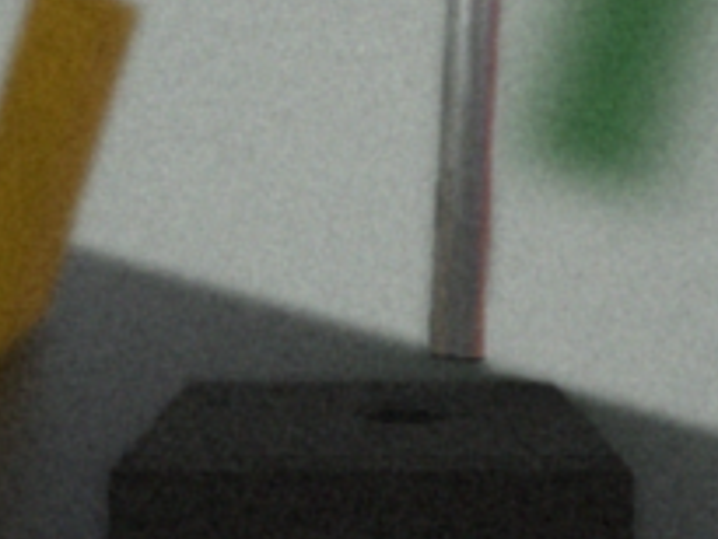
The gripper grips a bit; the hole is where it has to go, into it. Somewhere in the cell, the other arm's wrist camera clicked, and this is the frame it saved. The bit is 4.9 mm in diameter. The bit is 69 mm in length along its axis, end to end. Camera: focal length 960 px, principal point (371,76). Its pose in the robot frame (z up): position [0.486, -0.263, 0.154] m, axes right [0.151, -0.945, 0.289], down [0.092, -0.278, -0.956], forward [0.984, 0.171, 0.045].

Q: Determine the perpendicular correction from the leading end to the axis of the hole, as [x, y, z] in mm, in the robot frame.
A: [-2.0, 3.7, -1.1]
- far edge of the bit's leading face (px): (456,359)
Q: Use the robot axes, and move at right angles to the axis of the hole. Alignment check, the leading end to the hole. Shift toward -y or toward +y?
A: +y
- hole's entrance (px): (404,411)
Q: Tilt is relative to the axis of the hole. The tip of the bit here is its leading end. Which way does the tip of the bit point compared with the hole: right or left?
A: Left
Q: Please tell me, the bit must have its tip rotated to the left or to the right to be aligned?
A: To the right.
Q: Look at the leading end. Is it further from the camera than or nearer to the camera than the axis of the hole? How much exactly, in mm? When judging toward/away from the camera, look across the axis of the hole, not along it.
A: further, 2 mm
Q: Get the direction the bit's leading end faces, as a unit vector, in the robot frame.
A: [-0.14, -0.24, -0.96]
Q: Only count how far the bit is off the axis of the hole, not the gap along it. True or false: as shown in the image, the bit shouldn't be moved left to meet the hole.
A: False
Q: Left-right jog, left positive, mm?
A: 4 mm
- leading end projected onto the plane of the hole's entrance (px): (458,406)
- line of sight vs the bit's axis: 87°
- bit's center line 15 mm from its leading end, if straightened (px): (456,163)
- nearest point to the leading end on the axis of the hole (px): (404,364)
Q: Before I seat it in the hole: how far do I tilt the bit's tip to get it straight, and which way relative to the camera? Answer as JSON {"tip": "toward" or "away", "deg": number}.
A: {"tip": "away", "deg": 7}
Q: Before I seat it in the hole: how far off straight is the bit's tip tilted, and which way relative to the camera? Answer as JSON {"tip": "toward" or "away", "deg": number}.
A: {"tip": "toward", "deg": 7}
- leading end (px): (457,361)
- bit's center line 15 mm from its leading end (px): (466,165)
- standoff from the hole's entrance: 3 mm
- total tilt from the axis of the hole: 8°
